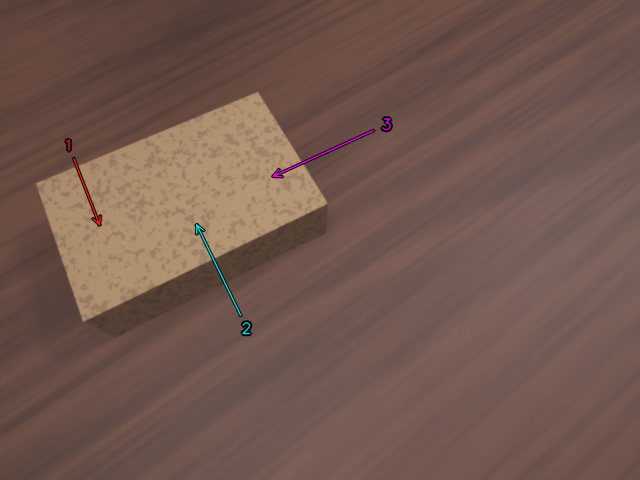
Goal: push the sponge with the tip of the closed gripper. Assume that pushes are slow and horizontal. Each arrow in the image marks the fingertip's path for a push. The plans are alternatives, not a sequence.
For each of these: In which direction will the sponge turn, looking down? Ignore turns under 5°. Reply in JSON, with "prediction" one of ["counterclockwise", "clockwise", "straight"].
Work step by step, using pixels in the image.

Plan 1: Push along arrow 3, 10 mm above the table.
Center of mass: (189, 209)
Path: (373, 130) to (273, 176)
The line of the push goes through the center of mass.
That leaves almost no lever to turn it.
Answer: {"prediction": "straight"}

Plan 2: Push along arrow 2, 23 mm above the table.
Center of mass: (189, 209)
Path: (240, 315) to (196, 224)
The line of the push goes through the center of mass.
That leaves almost no lever to turn it.
Answer: {"prediction": "straight"}
